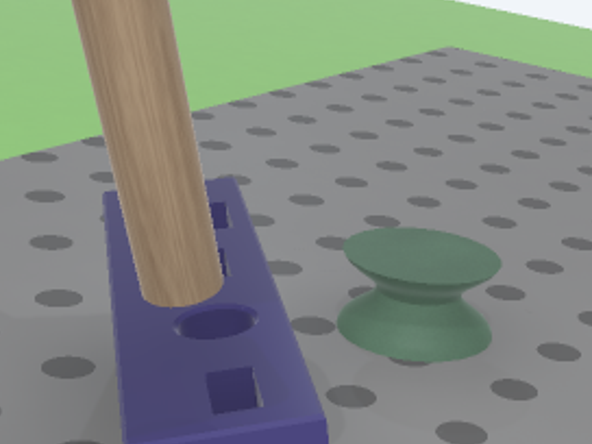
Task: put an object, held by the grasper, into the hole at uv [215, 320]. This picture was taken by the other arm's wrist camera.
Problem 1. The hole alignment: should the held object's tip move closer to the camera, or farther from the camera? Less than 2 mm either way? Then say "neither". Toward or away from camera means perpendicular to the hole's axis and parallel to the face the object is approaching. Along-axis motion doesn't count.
farther

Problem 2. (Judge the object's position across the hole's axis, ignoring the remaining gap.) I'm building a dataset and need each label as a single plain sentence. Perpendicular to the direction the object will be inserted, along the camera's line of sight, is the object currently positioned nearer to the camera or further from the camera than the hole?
It is positioned nearer to the camera.

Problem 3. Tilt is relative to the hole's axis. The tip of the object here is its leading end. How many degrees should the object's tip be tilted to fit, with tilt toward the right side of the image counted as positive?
-3°

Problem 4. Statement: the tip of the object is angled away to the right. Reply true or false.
true

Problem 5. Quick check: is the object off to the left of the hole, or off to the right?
It's off to the left.

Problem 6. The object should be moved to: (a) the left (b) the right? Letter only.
b

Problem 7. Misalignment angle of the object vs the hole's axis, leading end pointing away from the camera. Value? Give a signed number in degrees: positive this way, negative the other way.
7

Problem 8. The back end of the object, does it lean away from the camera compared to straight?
No

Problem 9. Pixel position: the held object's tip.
(182, 286)

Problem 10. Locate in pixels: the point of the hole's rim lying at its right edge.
(254, 315)

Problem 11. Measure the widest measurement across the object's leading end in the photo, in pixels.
83 px

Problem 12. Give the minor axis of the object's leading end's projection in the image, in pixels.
39 px

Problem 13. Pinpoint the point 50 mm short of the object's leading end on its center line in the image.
(129, 43)

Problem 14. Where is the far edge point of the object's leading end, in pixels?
(180, 266)

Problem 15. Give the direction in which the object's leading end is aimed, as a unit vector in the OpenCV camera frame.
[0.04, 0.81, 0.59]

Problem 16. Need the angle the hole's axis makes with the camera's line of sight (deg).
66°

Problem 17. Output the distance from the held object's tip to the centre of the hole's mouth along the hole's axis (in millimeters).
15 mm

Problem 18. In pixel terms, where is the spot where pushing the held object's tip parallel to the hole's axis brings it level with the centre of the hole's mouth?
(193, 351)

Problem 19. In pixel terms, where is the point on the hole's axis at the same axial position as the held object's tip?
(206, 257)
